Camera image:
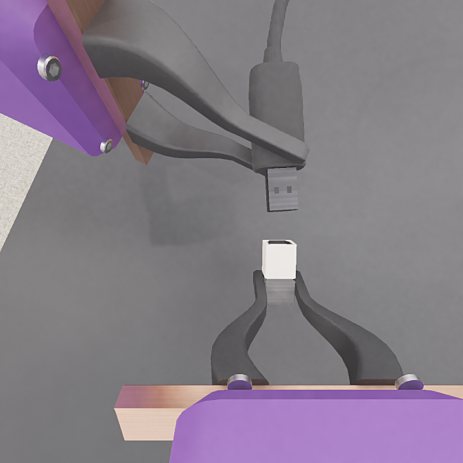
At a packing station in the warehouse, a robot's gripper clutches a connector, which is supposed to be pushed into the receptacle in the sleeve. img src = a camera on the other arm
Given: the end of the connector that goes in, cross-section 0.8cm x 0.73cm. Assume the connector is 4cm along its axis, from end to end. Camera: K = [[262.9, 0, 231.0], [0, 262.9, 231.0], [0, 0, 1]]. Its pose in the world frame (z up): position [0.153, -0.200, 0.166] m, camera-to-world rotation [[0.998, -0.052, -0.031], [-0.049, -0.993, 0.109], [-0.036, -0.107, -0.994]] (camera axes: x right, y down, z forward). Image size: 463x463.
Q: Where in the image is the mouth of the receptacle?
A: (278, 242)
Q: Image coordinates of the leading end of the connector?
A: (281, 211)
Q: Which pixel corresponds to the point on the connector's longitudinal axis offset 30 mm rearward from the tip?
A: (275, 106)
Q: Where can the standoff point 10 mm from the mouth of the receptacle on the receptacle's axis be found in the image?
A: (279, 216)
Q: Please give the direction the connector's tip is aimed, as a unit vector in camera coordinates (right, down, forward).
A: [0.06, 1.00, 0.04]
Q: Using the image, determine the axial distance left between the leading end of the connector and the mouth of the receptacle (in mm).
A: 13.8 mm
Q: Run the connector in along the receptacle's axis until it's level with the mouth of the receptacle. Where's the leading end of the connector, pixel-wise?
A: (279, 257)
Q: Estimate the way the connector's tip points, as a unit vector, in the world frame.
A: [0.01, -0.99, -0.14]
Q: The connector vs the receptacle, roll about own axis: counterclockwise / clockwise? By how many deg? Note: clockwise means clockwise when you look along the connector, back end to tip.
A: Counterclockwise, 2 degrees
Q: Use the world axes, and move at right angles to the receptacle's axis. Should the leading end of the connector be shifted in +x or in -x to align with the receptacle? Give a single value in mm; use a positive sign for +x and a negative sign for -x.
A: +3.6
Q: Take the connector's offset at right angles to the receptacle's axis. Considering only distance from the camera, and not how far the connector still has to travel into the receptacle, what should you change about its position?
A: Move it farther from the camera
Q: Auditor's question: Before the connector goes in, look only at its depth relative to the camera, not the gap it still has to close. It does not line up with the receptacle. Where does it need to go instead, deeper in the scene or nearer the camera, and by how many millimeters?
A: Deeper in the scene, 25.6 mm
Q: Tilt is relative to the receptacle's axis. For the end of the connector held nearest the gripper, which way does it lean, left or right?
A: left
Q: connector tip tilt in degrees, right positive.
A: 5
